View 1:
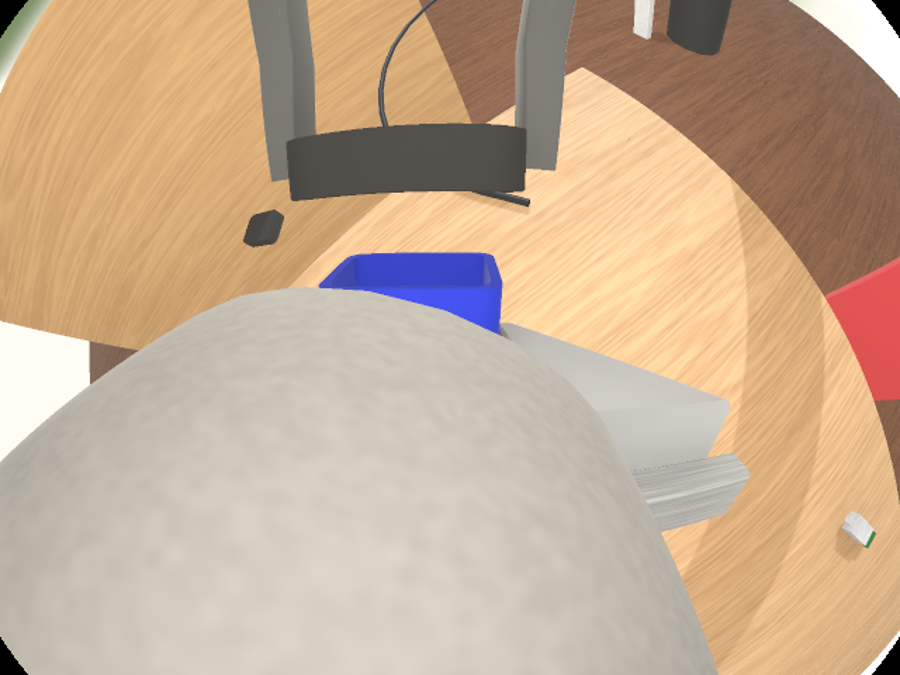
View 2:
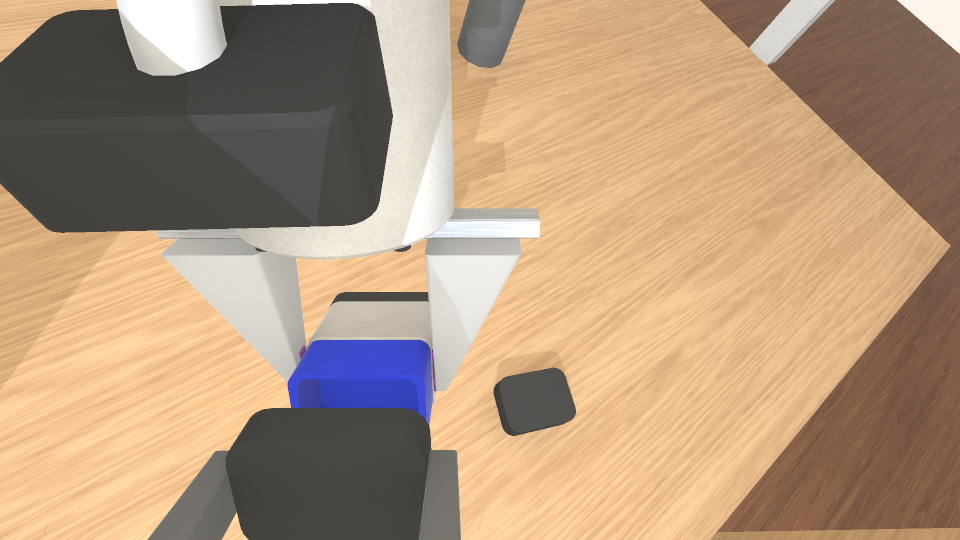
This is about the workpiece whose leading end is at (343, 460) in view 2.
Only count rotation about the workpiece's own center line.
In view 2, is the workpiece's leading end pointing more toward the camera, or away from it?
Away
